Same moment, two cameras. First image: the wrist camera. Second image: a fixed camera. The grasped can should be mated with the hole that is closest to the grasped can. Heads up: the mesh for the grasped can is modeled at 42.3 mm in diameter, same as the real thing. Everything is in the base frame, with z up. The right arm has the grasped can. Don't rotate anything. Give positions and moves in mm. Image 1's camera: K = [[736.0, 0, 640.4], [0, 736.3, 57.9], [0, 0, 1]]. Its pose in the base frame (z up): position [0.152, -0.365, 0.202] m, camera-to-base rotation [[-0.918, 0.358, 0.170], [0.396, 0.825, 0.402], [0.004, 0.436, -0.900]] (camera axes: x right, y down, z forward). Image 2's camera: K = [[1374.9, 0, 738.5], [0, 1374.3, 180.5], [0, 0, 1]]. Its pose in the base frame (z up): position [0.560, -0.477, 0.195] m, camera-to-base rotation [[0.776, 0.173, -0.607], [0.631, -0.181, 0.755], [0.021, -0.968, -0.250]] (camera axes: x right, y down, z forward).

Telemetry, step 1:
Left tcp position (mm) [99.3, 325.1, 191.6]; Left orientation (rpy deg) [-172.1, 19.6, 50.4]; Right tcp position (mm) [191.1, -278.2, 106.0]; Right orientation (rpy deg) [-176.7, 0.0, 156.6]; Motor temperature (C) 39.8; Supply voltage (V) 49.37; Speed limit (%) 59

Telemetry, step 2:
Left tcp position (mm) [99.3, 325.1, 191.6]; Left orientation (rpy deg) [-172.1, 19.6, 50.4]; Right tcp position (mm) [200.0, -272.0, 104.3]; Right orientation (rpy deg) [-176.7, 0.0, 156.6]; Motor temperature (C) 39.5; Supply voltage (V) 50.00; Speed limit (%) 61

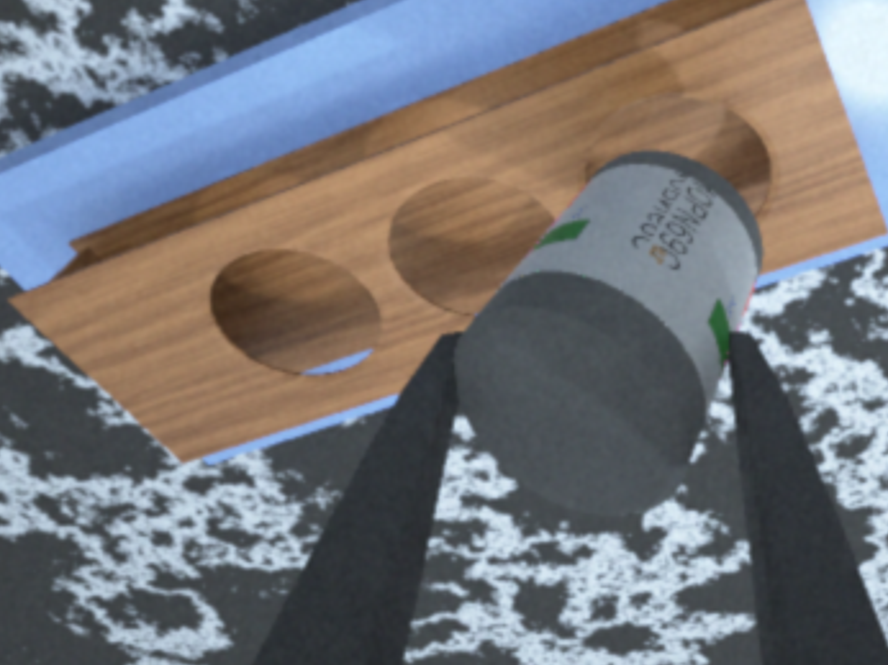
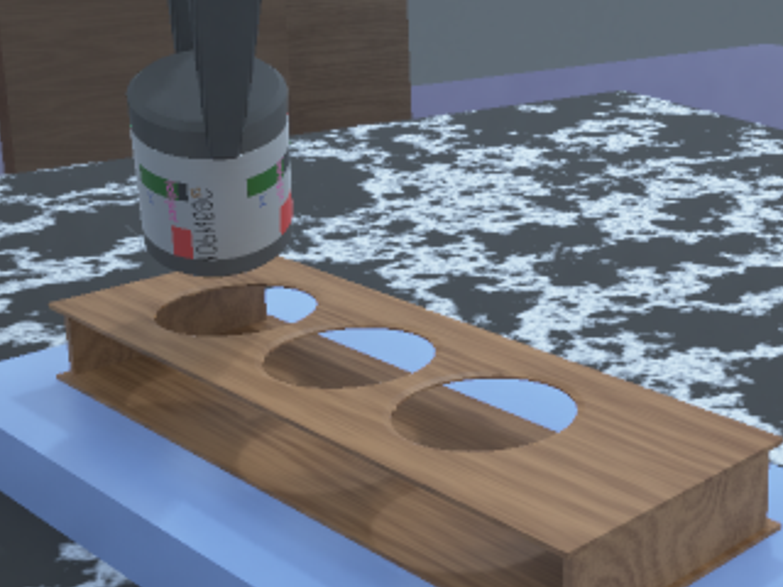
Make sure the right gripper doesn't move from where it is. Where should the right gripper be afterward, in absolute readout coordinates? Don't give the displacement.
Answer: [200.0, -272.0, 104.3]
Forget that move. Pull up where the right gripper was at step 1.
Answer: [191.1, -278.2, 106.0]
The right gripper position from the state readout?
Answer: [200.0, -272.0, 104.3]
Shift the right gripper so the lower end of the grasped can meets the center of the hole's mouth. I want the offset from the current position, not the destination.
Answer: [-1.1, 4.5, -23.8]
